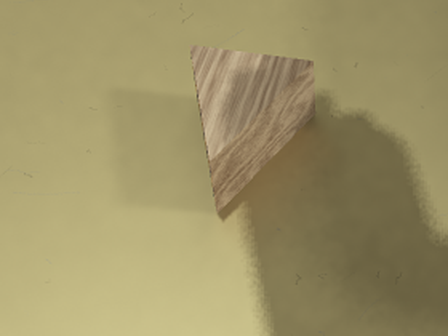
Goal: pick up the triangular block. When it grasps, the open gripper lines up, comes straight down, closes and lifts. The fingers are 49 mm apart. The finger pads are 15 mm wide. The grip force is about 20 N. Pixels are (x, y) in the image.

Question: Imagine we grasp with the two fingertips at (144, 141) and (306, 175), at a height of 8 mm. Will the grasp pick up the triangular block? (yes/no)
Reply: yes
